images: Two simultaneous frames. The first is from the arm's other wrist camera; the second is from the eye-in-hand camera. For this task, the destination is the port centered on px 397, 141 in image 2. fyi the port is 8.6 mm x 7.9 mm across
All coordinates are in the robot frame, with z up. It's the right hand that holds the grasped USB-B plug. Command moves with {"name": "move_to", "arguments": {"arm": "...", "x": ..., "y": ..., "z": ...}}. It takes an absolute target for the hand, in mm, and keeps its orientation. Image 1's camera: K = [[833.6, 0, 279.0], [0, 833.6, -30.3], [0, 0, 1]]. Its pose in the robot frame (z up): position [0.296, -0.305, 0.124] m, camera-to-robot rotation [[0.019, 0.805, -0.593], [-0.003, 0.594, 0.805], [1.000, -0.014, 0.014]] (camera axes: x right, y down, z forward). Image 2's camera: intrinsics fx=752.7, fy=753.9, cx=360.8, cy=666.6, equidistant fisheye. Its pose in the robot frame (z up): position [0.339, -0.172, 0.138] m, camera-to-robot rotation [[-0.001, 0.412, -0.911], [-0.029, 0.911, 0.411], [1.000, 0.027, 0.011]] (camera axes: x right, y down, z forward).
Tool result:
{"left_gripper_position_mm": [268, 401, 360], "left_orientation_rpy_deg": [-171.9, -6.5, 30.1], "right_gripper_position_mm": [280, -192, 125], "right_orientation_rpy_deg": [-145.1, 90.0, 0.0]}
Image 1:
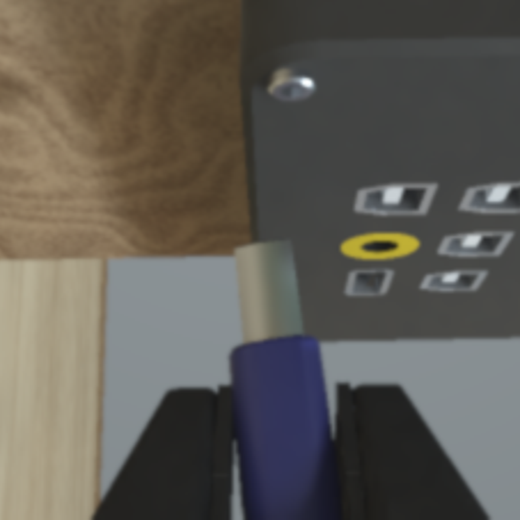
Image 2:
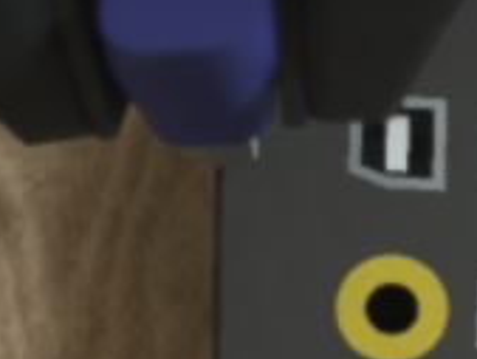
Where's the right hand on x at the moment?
280
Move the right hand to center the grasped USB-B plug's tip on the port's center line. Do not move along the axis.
{"name": "move_to", "arguments": {"arm": "right", "x": 280, "y": -193, "z": 143}}
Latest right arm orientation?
[-145.1, 90.0, 0.0]
